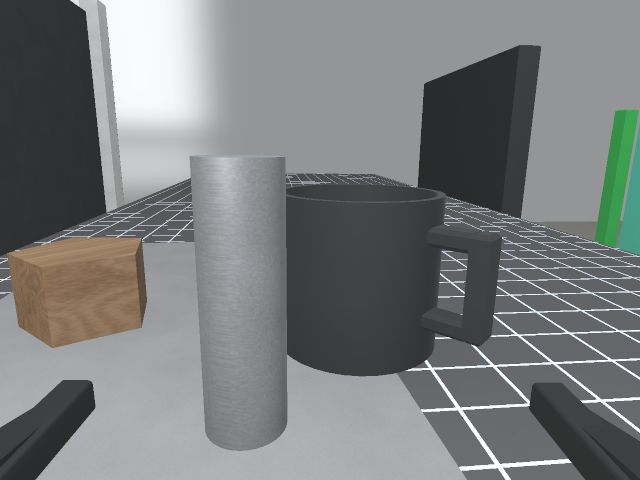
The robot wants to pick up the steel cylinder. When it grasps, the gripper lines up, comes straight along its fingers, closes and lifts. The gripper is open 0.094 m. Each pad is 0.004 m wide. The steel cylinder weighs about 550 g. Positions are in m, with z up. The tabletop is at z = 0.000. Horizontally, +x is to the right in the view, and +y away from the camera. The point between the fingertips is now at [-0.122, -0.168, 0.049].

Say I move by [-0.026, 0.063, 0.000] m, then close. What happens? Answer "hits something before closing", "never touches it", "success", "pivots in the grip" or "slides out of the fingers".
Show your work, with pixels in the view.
Open fingertips: [112, 292] and [373, 294]
Their height above the table: 0.049 m
Way in: clear.
The fingers overlap it by 0.021 m from their tips.
Width at the pads: 0.030 m
Once gripped, the pads press on it head-on.
Weight: about 550 g
Center of mass: [243, 298]
The pads can hold that.
Answer: success
